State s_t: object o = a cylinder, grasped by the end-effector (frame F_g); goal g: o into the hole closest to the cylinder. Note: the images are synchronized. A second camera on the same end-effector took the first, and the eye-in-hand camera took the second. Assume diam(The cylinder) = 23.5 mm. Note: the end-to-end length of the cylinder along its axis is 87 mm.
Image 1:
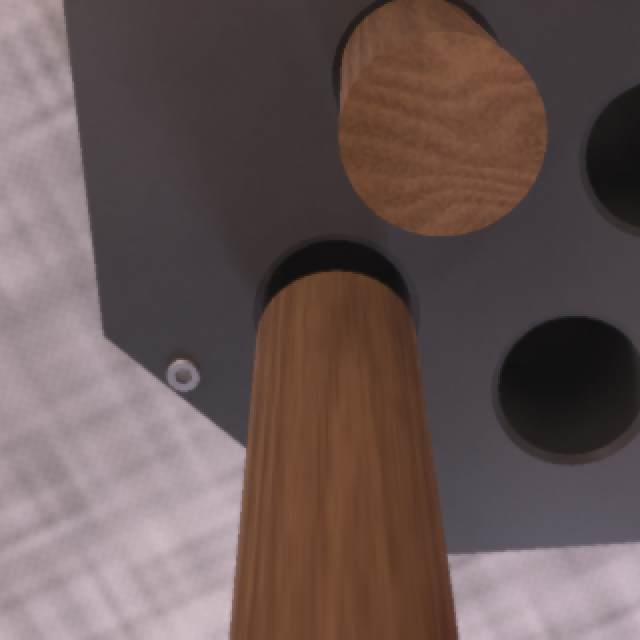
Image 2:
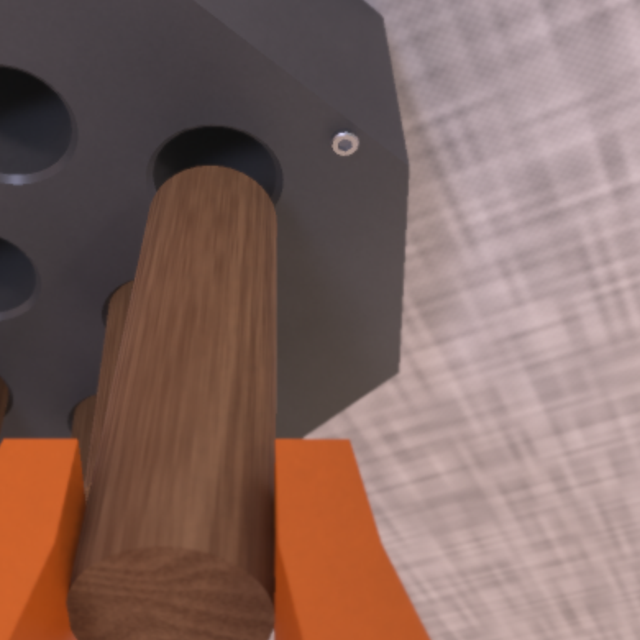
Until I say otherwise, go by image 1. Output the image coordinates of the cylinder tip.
(336, 342)
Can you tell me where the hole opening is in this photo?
(336, 314)
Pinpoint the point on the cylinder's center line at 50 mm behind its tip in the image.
(342, 578)
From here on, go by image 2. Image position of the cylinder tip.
(212, 223)
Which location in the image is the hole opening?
(214, 181)
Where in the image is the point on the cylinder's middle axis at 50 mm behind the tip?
(193, 401)
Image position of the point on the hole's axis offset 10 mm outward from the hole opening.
(213, 215)
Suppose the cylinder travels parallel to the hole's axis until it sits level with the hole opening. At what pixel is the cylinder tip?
(214, 181)
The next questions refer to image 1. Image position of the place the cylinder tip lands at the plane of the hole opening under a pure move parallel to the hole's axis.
(337, 314)
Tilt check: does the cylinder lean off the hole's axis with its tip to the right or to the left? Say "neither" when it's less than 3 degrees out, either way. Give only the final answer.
neither
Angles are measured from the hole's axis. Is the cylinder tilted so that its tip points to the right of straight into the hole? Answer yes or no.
no
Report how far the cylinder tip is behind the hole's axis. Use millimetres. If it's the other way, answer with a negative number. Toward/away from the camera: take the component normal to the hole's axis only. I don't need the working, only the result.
0
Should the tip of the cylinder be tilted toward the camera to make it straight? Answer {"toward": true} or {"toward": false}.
{"toward": false}
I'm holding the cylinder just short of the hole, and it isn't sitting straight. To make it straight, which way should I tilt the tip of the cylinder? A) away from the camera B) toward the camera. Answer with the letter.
A
